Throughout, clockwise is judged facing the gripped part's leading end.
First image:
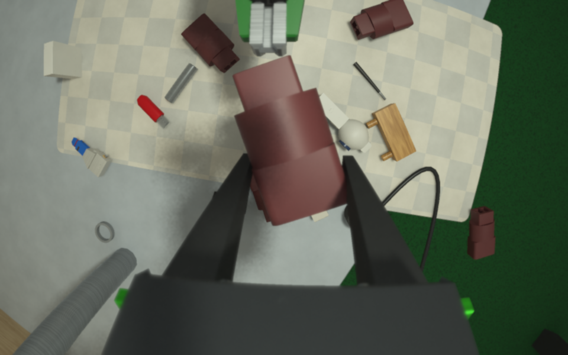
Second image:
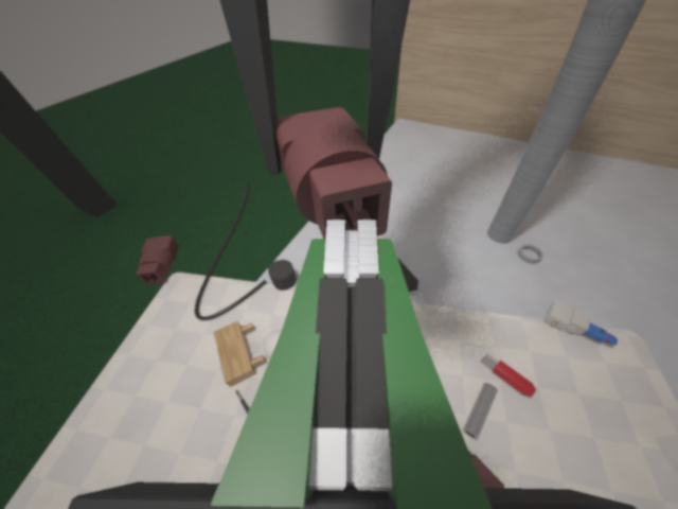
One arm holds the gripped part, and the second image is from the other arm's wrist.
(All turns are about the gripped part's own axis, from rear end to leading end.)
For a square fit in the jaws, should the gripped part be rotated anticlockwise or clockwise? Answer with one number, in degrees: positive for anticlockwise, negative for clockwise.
-2
